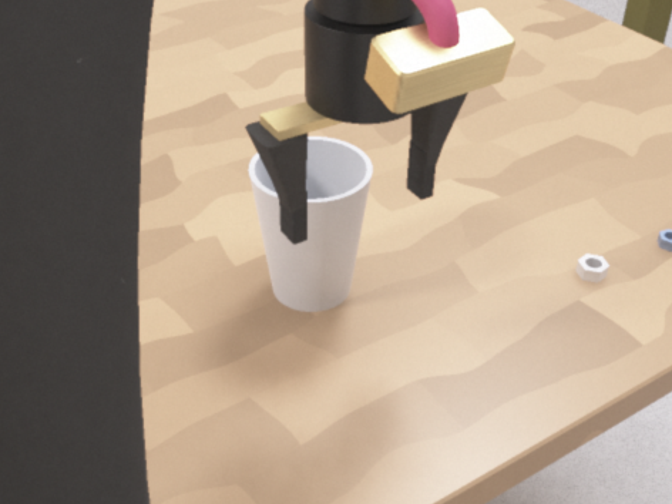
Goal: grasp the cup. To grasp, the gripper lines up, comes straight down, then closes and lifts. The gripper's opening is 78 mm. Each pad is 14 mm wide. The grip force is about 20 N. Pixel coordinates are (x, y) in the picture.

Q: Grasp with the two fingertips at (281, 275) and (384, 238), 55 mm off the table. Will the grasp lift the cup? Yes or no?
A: No
